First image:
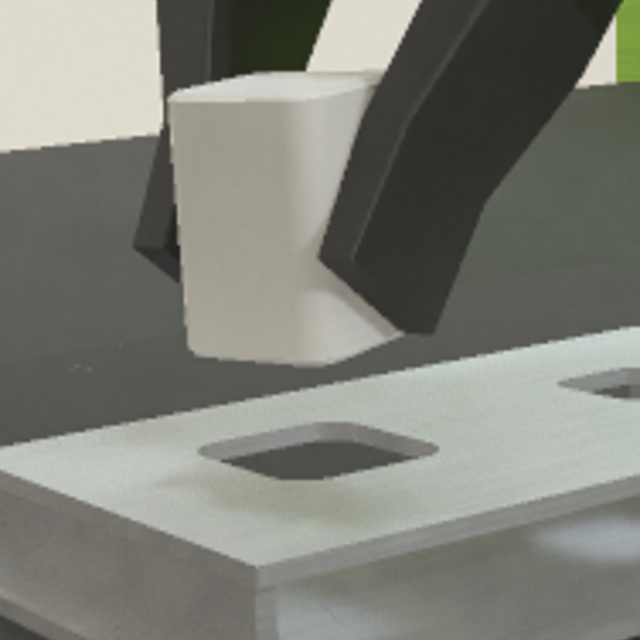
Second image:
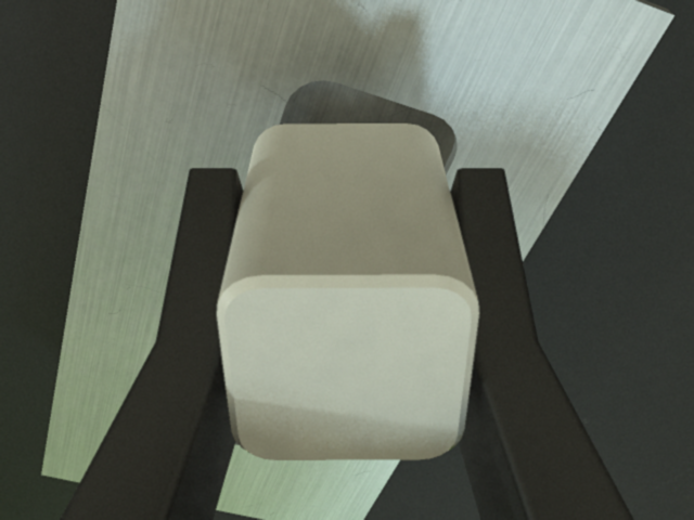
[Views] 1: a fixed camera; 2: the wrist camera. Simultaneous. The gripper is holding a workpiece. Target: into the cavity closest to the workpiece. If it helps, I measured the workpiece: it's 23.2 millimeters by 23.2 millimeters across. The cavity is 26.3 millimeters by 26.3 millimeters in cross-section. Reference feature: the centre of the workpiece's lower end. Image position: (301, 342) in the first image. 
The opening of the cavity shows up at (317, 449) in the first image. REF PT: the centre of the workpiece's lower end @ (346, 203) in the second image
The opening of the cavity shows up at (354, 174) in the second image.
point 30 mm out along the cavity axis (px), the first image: (309, 225)
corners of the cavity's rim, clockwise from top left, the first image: (180, 449), (335, 418), (458, 450), (295, 485)
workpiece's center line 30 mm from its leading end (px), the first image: (284, 109)
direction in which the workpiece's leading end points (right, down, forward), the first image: [0.09, 0.97, 0.25]
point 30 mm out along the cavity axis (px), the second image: (356, 302)
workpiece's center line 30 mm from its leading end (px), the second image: (347, 356)
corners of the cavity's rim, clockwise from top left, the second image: (297, 69), (470, 126), (402, 262), (248, 219)
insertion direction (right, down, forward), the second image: [0.00, -0.60, 0.80]
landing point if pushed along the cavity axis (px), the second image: (346, 147)
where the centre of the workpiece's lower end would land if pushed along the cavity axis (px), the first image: (305, 458)
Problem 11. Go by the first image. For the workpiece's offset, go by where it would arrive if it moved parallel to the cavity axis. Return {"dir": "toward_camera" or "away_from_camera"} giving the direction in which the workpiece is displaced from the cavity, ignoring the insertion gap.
{"dir": "toward_camera"}
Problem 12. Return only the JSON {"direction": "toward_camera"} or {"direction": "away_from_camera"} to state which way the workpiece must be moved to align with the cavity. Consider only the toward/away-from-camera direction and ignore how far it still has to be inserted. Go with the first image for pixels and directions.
{"direction": "away_from_camera"}
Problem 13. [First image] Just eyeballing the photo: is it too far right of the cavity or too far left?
It's too far left.
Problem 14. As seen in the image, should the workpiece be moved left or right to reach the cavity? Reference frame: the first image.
Right
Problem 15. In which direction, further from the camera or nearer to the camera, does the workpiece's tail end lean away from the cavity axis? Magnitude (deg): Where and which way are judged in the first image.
nearer, 2.1°
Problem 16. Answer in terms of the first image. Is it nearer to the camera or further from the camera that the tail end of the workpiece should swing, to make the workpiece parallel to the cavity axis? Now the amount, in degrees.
further, 2.1°
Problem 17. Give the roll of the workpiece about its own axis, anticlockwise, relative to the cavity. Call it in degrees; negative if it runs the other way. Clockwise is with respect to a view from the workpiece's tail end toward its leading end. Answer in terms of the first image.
19.3
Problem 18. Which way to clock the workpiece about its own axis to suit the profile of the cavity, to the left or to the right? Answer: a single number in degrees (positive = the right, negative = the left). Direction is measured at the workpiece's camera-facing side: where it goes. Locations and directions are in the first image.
-19.3
